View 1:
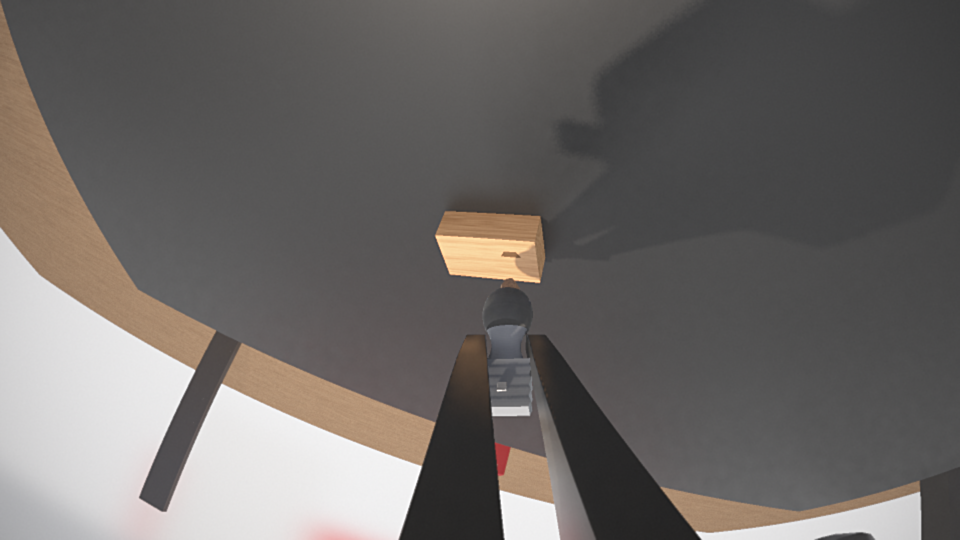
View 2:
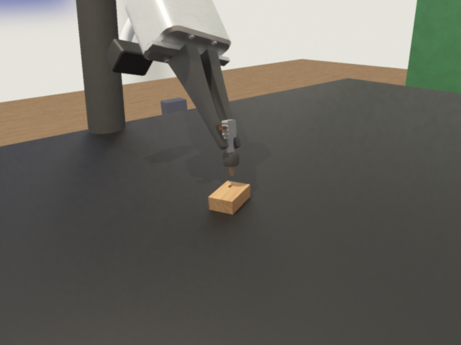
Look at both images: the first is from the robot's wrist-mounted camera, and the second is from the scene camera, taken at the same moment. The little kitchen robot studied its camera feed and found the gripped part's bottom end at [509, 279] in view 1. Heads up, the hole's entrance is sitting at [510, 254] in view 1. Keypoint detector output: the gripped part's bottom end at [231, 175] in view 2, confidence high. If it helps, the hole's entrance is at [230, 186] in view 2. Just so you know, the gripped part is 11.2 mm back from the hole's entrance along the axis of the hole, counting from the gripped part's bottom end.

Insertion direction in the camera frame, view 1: [0.25, -0.78, 0.57]
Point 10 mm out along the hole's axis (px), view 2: [229, 177]
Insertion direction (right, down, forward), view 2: [0.05, 0.92, 0.40]
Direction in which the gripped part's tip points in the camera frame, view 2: [0.05, 0.98, 0.19]
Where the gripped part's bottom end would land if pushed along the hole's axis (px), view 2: [232, 185]
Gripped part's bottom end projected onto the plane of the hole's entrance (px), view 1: [515, 257]

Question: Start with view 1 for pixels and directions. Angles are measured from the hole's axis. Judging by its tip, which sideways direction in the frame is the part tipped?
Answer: Left

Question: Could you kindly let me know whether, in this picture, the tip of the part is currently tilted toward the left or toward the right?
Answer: The tip is tilted toward the left.

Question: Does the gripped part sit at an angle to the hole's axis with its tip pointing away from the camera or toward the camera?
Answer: Away

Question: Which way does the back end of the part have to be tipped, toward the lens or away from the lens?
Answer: Away from the lens

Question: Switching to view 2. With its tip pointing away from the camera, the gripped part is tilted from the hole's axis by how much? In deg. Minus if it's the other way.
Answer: -12.4

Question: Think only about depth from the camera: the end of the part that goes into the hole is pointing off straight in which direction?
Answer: Toward the camera

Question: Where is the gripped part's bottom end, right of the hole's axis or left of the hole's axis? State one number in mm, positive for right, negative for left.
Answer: 2.0

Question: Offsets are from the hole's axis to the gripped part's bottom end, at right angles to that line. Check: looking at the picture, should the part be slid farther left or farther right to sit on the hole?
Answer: Farther left
